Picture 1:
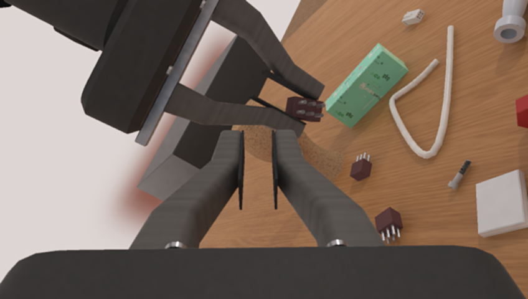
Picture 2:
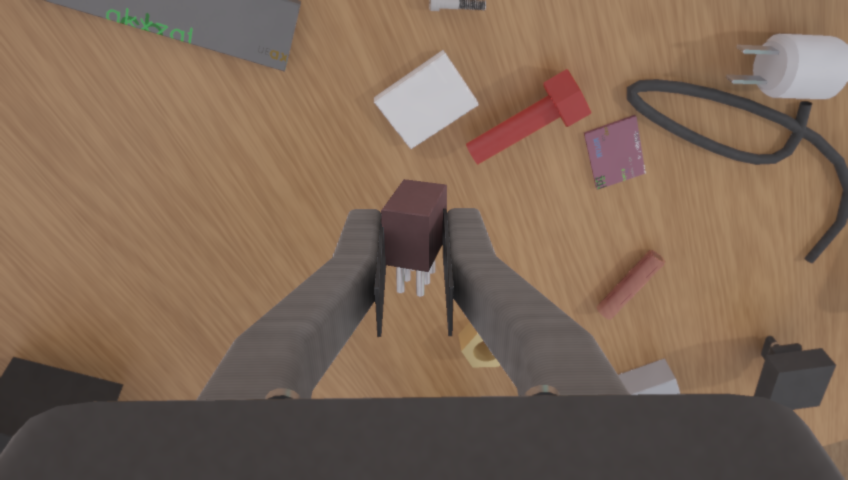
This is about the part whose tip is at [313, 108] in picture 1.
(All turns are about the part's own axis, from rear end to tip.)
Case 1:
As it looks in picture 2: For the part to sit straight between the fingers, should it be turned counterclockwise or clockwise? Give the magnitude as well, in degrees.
counterclockwise, 17°
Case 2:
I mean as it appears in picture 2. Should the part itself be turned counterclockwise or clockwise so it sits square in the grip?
counterclockwise
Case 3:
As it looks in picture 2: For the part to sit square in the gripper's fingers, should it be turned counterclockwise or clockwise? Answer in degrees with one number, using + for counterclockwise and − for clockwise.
17
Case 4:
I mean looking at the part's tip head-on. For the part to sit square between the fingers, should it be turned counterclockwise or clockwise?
clockwise
